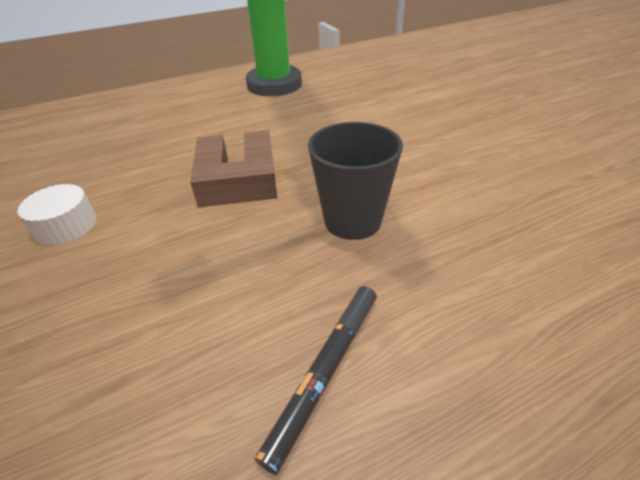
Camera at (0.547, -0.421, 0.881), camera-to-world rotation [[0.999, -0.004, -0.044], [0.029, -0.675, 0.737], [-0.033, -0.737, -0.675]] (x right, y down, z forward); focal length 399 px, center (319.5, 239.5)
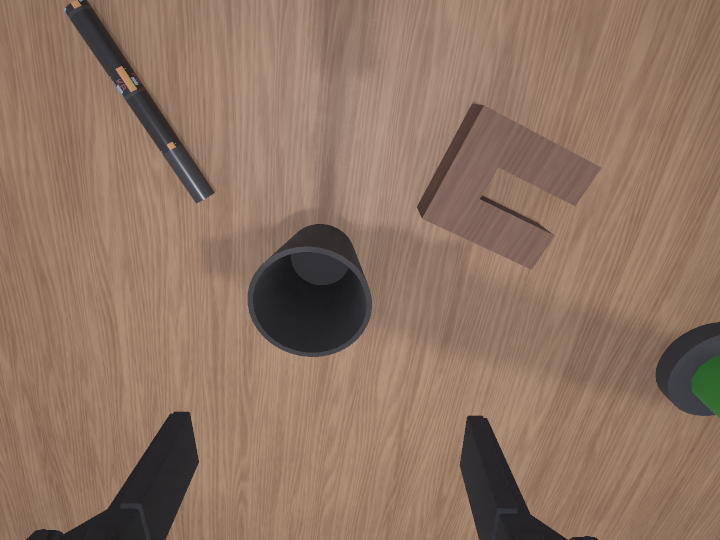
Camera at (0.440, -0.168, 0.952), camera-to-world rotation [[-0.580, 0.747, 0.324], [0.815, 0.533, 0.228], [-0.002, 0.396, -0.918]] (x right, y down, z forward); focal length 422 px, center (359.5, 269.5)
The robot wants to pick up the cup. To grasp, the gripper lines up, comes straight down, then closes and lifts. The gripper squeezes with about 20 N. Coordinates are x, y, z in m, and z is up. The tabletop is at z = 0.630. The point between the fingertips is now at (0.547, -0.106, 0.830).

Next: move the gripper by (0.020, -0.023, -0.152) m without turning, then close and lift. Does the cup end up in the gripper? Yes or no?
Yes
